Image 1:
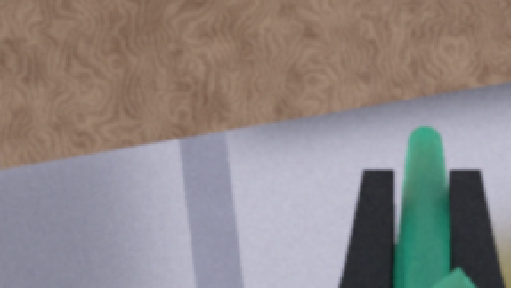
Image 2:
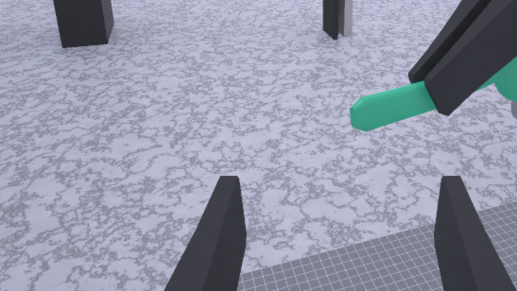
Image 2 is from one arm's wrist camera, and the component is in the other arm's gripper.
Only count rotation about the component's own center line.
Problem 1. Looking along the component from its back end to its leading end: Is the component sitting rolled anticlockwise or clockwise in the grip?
Clockwise
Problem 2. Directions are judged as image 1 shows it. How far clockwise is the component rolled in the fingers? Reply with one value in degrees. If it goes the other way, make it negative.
+7
